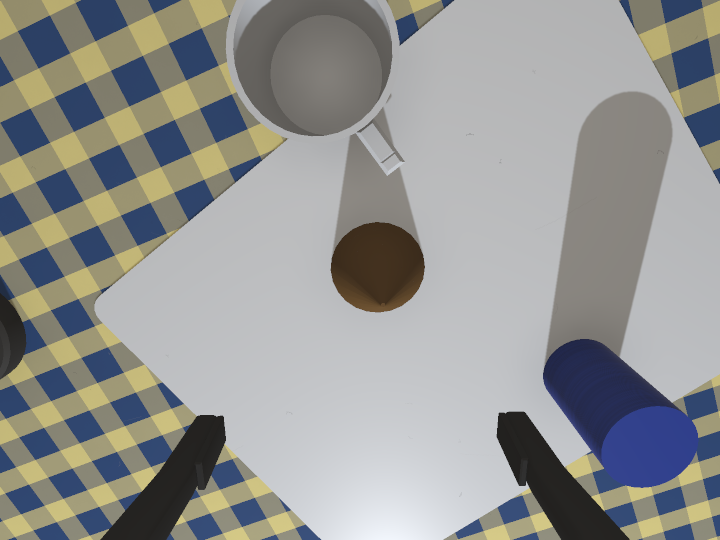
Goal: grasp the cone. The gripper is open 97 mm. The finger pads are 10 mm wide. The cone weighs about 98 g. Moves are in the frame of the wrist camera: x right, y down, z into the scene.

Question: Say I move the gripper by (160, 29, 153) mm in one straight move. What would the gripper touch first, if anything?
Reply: The cylinder

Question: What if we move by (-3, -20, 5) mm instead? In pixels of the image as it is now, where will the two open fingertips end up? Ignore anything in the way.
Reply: (222, 368) and (486, 365)

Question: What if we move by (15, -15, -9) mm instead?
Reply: (260, 392) and (547, 389)

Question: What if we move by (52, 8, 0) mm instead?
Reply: (370, 450) and (641, 447)

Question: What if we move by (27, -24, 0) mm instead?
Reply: (300, 359) and (572, 355)

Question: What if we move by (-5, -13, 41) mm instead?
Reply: (239, 367) and (458, 365)

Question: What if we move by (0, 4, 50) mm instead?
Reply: (256, 399) and (465, 397)

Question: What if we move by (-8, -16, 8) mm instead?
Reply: (209, 378) and (468, 375)

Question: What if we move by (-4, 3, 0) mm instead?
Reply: (214, 435) and (486, 432)
